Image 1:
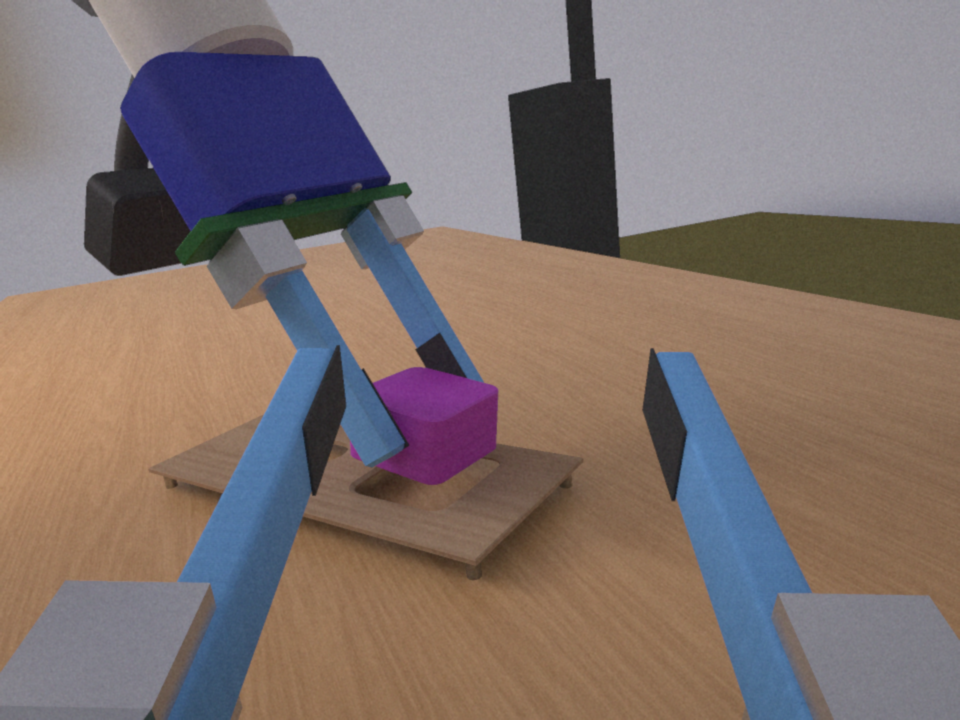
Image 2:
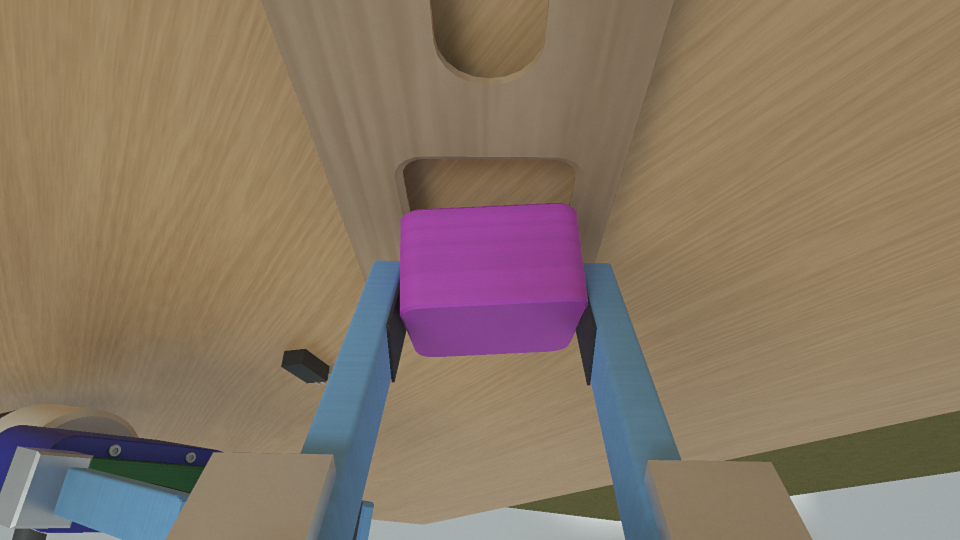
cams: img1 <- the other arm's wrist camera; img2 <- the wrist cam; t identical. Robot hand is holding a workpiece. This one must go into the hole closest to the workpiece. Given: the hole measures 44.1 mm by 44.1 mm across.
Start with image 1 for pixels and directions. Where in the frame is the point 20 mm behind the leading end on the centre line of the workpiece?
(425, 402)
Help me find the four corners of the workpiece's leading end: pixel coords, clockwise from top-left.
(346, 455), (415, 421), (499, 446), (435, 488)
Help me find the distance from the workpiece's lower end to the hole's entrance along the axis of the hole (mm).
9 mm
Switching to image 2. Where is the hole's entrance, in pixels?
(488, 215)
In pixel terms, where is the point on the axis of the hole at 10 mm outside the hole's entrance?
(488, 245)
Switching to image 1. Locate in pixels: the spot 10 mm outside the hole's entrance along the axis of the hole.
(424, 449)
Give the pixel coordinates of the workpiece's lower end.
(424, 451)
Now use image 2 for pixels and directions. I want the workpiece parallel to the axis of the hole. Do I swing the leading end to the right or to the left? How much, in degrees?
right, 3.8°
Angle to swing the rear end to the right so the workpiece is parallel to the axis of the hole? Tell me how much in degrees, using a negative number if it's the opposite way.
-3.8
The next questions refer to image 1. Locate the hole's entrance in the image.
(427, 473)
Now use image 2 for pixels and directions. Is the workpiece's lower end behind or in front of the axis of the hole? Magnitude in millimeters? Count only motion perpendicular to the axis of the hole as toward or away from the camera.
0 mm
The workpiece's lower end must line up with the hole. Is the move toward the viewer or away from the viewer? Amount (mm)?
0 mm
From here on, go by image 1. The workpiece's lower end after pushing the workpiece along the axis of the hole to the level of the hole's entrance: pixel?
(427, 473)
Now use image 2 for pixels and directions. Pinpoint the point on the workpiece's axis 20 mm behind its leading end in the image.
(492, 314)
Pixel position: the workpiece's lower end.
(488, 244)
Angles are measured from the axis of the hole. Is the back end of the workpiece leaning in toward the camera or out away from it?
away
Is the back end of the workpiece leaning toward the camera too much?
No
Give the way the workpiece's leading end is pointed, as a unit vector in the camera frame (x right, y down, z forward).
[-0.05, -0.92, 0.39]
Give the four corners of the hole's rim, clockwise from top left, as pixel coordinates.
(399, 161), (579, 163), (559, 258), (417, 256)
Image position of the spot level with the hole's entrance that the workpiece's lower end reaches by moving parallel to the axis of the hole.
(488, 215)
